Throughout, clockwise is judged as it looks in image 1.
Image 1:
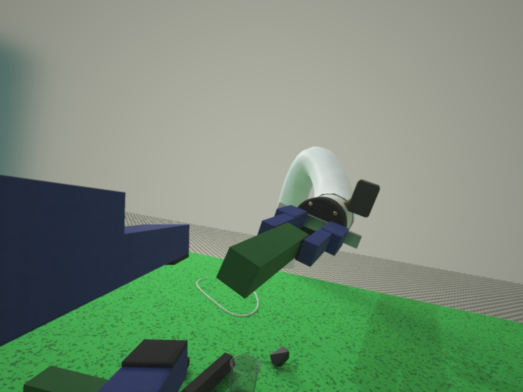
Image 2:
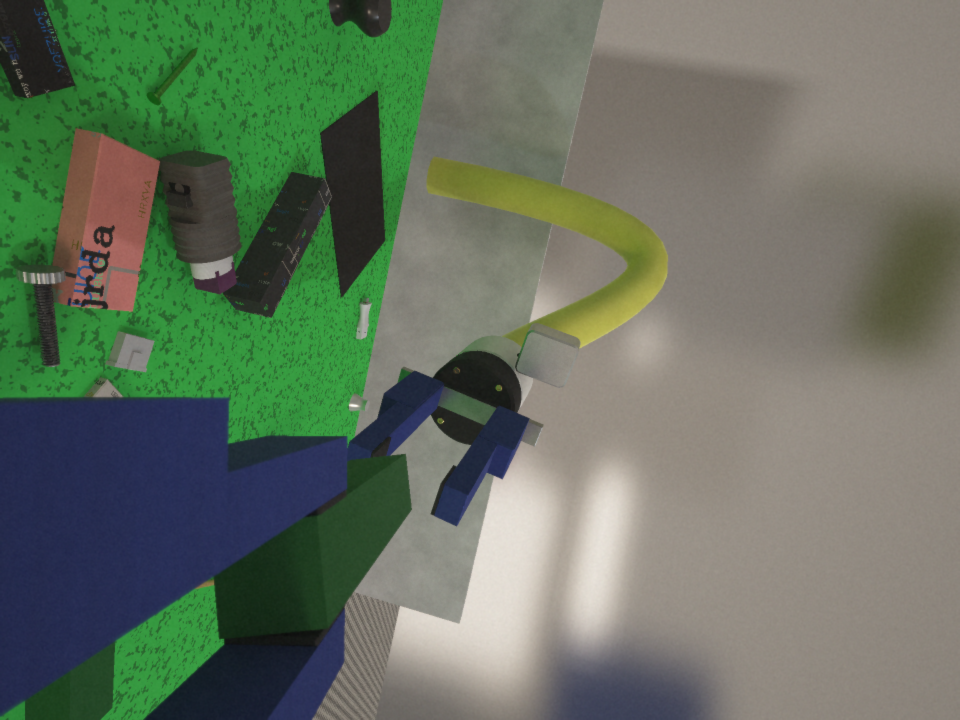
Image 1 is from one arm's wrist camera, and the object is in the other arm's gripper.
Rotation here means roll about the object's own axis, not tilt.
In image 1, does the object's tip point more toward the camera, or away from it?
toward

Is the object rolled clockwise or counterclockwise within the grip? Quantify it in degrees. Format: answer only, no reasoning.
clockwise, 6.7 deg

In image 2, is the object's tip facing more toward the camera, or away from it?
away
